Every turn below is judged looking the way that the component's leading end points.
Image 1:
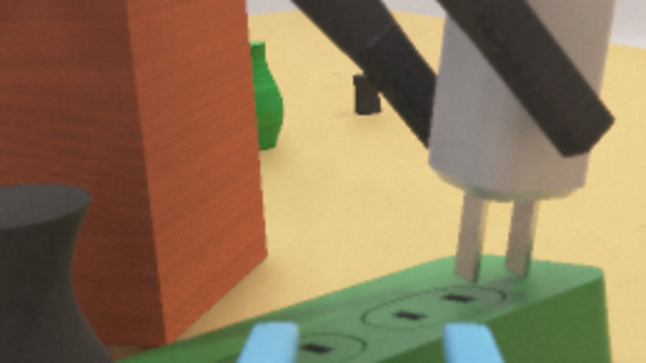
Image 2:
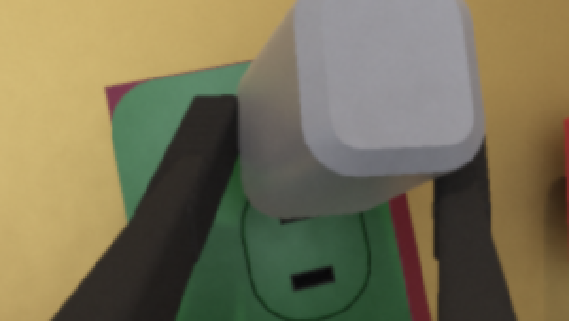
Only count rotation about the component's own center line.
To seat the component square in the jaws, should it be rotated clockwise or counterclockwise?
Clockwise

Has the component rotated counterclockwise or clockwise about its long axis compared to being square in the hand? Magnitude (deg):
Counterclockwise, 6 degrees
